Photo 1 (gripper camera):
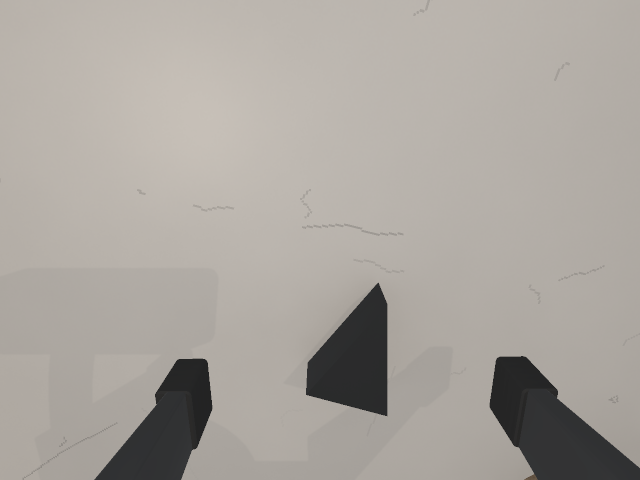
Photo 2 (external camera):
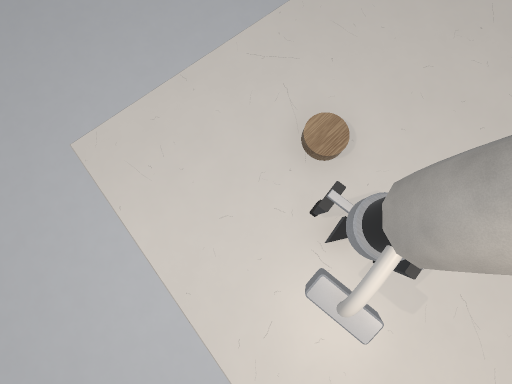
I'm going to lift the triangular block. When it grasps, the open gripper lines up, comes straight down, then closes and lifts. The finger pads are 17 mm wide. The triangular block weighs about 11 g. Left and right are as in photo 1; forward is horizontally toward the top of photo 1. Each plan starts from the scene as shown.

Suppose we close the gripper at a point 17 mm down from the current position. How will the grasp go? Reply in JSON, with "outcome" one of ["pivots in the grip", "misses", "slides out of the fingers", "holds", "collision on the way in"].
{"outcome": "holds"}

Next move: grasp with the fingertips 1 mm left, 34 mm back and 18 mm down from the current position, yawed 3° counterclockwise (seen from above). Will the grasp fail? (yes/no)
yes

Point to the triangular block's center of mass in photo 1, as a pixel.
[357, 357]

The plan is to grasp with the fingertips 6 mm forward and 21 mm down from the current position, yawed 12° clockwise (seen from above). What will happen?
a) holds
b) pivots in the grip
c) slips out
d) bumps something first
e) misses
a

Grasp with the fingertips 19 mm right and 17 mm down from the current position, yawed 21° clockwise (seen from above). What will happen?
It's held firmly, and lifts cleanly.

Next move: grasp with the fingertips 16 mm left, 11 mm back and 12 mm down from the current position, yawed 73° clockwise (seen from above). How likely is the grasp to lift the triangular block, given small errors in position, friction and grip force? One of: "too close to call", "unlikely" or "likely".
too close to call

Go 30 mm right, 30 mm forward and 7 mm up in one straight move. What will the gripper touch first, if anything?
Nothing

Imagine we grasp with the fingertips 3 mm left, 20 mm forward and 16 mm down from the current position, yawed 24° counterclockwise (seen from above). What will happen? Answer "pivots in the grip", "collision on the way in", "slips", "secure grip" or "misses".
secure grip

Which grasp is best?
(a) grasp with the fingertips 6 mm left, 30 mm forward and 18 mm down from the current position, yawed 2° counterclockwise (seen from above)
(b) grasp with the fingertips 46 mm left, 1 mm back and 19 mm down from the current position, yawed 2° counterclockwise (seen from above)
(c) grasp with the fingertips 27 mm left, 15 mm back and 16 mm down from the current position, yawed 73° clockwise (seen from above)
(a)

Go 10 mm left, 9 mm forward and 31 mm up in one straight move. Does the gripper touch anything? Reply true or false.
false
